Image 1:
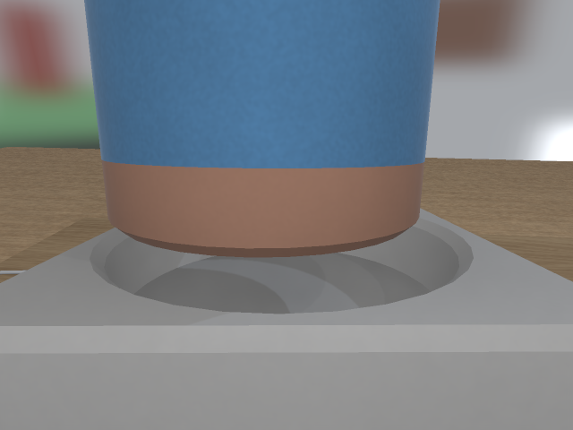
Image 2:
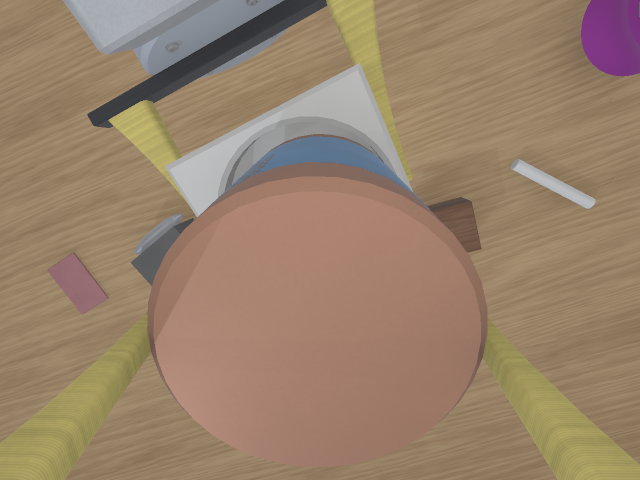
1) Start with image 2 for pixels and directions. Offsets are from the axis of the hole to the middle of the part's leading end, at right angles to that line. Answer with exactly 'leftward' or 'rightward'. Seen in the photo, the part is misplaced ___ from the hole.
rightward
